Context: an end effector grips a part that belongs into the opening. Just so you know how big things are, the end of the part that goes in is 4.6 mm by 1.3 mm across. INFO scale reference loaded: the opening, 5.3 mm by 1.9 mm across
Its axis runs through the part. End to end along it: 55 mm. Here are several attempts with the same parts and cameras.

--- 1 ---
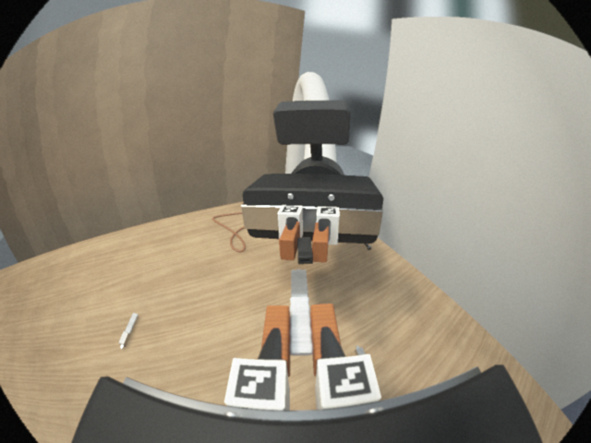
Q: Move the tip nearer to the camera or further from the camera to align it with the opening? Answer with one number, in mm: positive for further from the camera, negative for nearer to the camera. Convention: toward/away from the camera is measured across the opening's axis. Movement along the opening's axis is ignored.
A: 0.3
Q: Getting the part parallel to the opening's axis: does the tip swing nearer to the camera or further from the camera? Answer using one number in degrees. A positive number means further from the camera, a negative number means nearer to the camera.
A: -0.3
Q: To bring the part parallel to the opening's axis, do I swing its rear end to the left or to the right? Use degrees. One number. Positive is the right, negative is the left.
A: -0.2
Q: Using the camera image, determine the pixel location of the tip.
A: [298, 269]

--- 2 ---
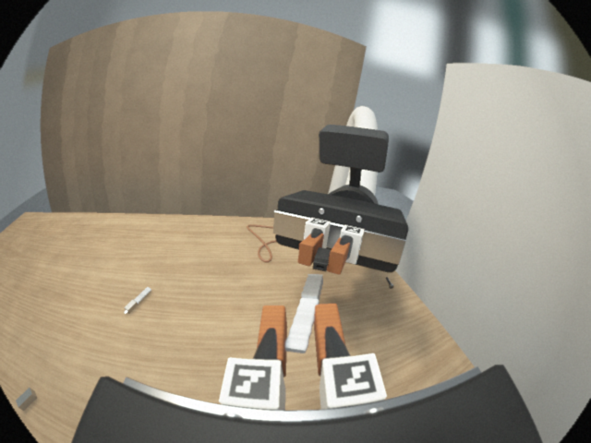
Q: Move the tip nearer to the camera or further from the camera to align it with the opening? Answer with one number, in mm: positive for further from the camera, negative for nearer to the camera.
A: 1.1
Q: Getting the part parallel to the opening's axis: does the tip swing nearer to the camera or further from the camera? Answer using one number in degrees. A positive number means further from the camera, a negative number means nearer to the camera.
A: 3.2
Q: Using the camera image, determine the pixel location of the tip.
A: [316, 274]
